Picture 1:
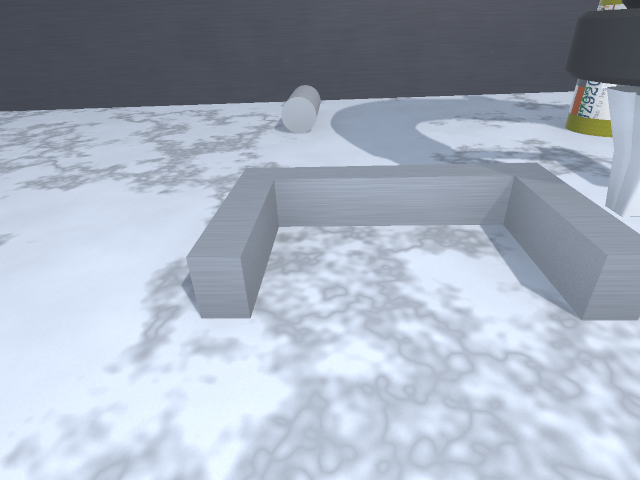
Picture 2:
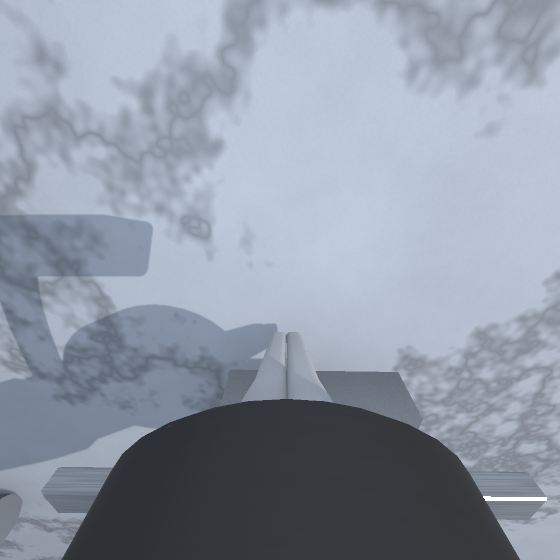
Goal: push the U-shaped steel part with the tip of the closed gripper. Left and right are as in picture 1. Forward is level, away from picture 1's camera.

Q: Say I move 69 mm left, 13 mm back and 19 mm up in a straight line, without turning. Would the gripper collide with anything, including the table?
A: Yes.
